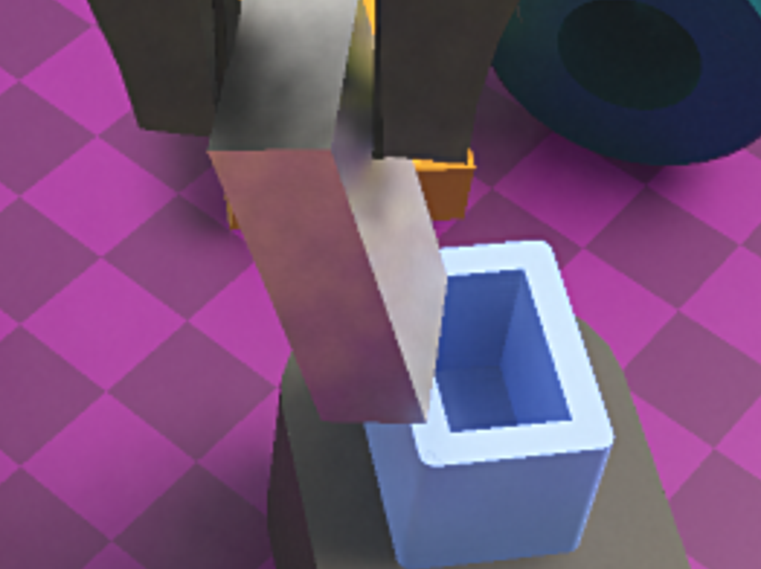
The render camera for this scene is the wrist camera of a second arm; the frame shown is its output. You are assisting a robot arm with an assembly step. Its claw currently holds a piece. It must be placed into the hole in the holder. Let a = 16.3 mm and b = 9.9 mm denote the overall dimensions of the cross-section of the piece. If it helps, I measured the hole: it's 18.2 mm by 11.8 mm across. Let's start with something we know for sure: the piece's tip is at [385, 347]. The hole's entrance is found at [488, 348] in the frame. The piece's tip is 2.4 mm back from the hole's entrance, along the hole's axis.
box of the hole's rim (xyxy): [408, 268, 572, 433]
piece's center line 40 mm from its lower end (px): [289, 81]
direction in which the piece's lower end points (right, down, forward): [0.26, 0.61, 0.75]
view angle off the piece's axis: 34°
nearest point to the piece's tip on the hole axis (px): [491, 333]
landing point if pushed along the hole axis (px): [383, 362]
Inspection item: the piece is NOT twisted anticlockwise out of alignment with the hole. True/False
True
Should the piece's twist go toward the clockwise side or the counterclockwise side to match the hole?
counterclockwise
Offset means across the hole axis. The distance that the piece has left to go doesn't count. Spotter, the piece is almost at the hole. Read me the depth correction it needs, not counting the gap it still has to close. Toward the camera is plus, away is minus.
-4.4 mm
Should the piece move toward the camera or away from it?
away
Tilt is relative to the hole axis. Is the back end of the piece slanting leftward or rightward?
It slants leftward.
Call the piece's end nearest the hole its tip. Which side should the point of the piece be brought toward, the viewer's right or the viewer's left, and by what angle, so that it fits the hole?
The viewer's left, 16°
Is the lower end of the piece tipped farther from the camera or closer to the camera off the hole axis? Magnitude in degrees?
farther, 7°
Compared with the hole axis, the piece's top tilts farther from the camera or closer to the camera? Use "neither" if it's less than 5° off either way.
closer
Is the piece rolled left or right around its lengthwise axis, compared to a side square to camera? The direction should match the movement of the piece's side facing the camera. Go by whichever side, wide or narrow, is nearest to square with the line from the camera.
left
